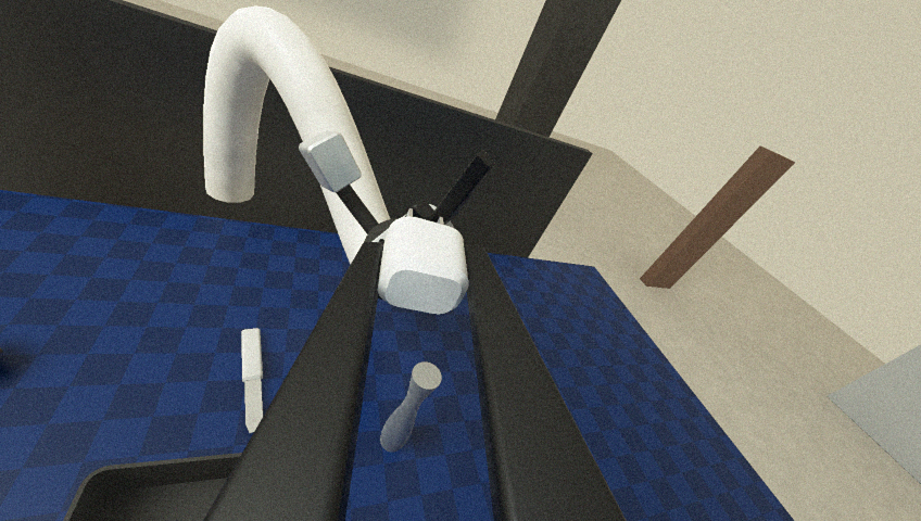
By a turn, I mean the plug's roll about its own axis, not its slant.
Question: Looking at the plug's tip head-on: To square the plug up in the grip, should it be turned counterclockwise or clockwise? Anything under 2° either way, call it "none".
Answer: clockwise

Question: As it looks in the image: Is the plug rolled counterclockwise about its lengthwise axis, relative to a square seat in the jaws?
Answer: no

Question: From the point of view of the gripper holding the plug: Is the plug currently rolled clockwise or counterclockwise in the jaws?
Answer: clockwise
